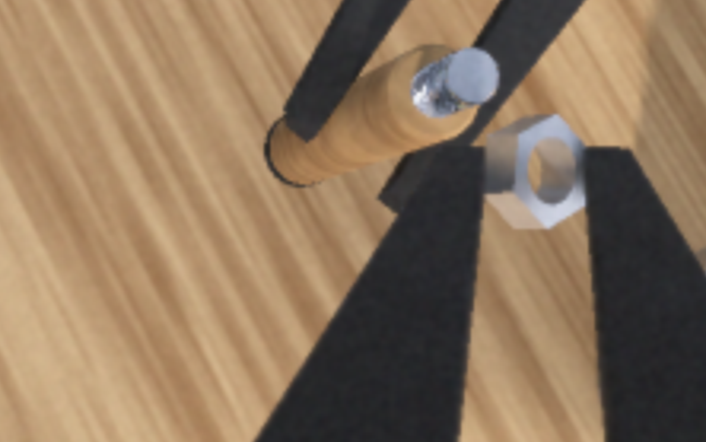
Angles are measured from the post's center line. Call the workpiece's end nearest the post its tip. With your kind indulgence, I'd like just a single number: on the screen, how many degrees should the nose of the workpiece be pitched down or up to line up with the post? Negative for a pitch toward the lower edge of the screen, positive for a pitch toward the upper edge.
-9°

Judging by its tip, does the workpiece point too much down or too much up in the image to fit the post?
up

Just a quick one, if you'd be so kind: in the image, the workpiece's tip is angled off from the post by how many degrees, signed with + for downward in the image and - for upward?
-9°

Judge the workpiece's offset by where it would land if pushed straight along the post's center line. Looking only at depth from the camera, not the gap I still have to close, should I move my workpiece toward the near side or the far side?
Toward the near side.

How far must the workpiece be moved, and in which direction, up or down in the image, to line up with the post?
10.5 mm up

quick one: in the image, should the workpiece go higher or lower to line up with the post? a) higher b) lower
a

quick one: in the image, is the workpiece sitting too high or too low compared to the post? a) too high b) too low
b

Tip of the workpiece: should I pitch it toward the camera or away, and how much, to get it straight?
Away, 20°
